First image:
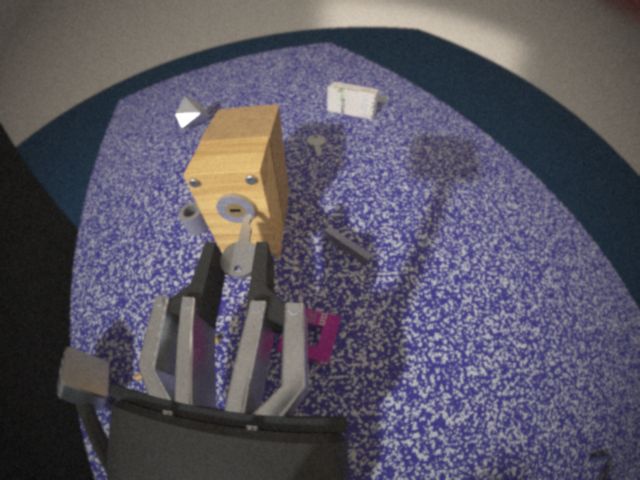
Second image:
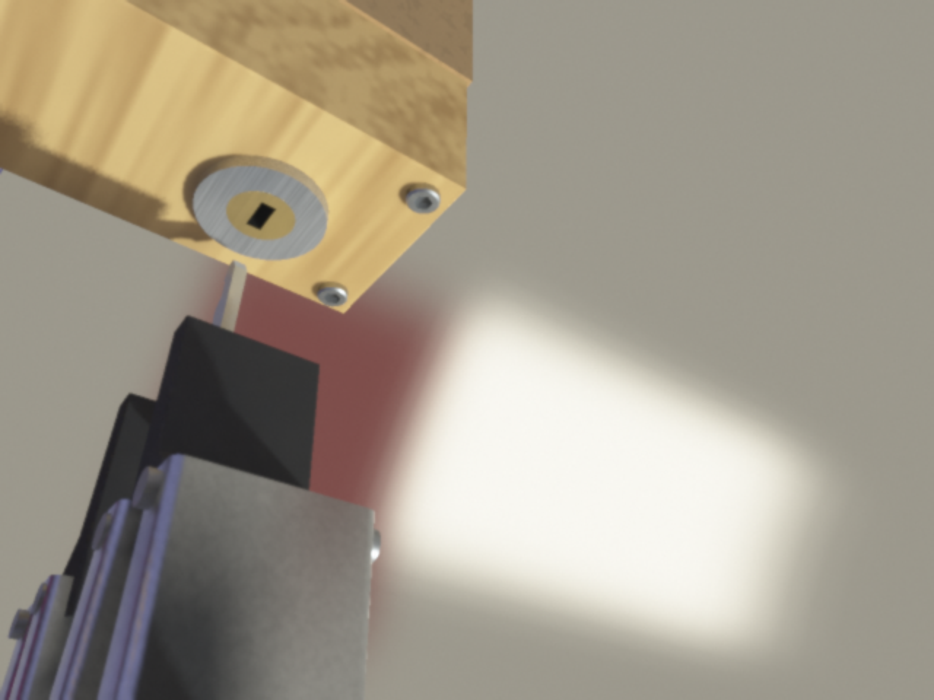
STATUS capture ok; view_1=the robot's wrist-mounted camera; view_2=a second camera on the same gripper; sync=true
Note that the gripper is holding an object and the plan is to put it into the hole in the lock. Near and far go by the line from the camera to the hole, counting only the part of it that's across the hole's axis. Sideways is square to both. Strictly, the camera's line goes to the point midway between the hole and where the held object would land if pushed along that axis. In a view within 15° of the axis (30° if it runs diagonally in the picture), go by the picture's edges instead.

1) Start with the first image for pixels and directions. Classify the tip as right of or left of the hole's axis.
right
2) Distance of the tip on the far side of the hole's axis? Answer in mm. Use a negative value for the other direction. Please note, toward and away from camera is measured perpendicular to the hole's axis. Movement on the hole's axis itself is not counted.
-4.1
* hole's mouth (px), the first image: x=235, y=210
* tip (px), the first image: x=249, y=215
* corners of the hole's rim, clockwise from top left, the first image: x=229, y=209, x=240, y=208, x=241, y=212, x=230, y=212
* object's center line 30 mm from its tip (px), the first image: x=240, y=261
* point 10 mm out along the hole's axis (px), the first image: x=231, y=223
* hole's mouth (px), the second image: x=261, y=216
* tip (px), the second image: x=237, y=264
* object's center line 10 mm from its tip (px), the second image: x=227, y=306
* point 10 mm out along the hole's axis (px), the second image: x=252, y=257
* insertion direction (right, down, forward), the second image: [0.00, -0.81, 0.58]
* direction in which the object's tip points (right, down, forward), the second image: [0.01, -0.81, 0.59]
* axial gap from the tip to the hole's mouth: 4.4 mm
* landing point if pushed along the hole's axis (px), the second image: x=241, y=247
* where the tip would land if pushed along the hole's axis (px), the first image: x=250, y=209
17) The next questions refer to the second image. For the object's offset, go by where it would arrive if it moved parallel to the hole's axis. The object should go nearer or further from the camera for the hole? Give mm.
Nearer, 9.5 mm.
